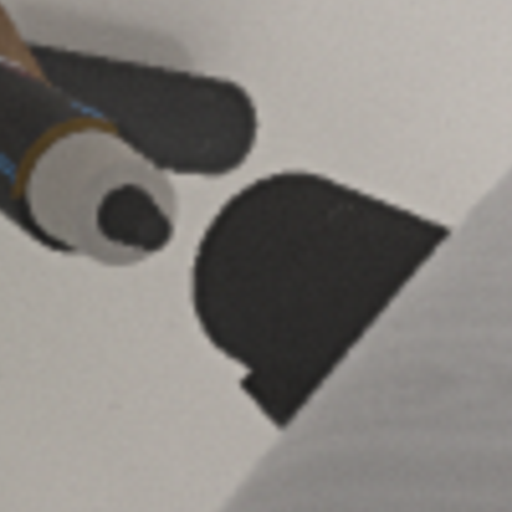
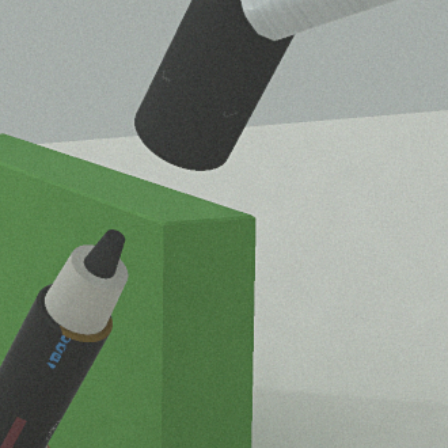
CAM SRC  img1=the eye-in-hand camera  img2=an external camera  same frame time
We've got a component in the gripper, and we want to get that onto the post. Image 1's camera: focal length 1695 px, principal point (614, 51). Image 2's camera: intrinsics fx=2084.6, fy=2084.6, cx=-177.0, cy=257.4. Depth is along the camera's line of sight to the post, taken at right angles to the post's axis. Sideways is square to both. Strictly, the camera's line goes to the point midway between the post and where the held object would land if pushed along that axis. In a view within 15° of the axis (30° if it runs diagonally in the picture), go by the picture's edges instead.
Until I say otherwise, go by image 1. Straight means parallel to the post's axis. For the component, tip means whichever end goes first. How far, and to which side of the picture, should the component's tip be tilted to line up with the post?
2° to the right

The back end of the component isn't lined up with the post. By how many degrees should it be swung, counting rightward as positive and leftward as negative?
-2°

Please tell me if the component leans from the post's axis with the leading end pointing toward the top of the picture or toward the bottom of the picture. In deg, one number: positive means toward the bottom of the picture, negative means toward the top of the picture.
1

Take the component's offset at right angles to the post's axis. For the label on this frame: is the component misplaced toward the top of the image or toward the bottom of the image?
Top

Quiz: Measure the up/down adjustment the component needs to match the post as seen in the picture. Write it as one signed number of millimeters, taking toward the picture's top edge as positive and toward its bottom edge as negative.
-4.3 mm

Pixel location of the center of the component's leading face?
(282, 268)

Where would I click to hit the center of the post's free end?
(155, 233)

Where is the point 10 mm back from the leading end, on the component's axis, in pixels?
(343, 299)

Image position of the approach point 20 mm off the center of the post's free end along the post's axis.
(243, 292)

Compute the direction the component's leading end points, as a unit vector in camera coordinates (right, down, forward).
[-0.63, -0.15, 0.76]

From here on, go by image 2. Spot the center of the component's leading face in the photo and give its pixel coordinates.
(181, 136)

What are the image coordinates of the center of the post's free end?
(115, 236)

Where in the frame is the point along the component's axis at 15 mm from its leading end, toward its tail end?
(216, 69)

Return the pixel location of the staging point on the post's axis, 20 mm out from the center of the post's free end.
(160, 153)

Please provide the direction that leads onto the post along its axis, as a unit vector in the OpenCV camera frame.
[-0.29, 0.70, 0.65]

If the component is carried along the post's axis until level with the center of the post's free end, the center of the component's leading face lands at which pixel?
(117, 253)

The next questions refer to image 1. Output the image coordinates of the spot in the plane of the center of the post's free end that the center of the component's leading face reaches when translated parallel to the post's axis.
(155, 190)

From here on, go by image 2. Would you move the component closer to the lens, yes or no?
No

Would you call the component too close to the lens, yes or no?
Yes
